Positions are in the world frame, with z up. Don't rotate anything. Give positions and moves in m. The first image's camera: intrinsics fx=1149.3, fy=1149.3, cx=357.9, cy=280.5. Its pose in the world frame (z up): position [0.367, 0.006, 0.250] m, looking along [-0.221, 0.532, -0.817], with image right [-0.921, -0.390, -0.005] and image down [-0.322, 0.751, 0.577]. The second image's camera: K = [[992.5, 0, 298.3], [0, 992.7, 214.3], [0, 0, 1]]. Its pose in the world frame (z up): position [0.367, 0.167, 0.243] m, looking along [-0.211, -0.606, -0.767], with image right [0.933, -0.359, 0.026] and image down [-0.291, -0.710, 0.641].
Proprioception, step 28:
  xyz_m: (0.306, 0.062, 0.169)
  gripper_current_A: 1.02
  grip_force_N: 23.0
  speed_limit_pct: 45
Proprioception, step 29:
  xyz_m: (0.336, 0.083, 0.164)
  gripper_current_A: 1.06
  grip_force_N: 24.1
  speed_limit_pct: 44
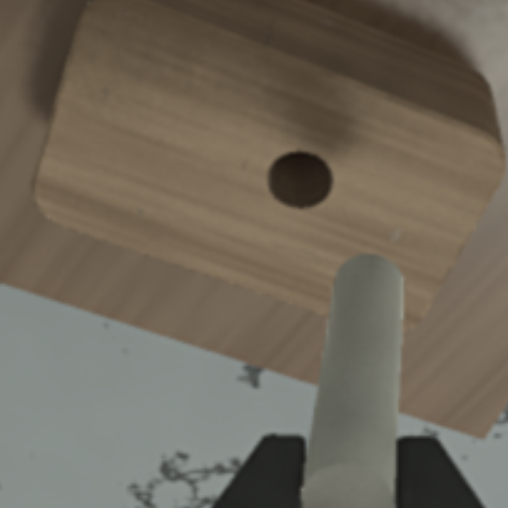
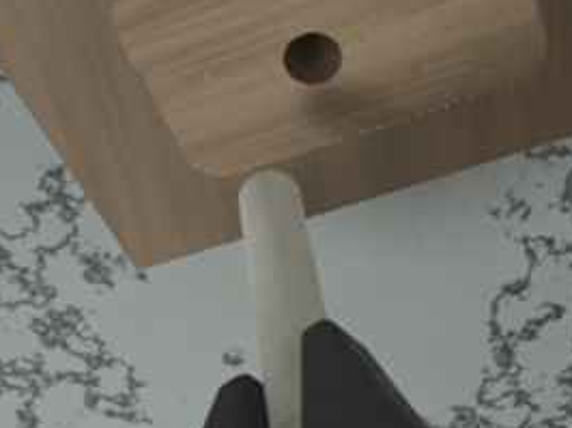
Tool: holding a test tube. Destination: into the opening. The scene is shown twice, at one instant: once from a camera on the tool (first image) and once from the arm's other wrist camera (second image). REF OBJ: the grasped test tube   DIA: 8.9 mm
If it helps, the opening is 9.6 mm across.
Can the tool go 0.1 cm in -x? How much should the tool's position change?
(-0.001, 0.000, 0.000)
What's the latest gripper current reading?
1.06 A
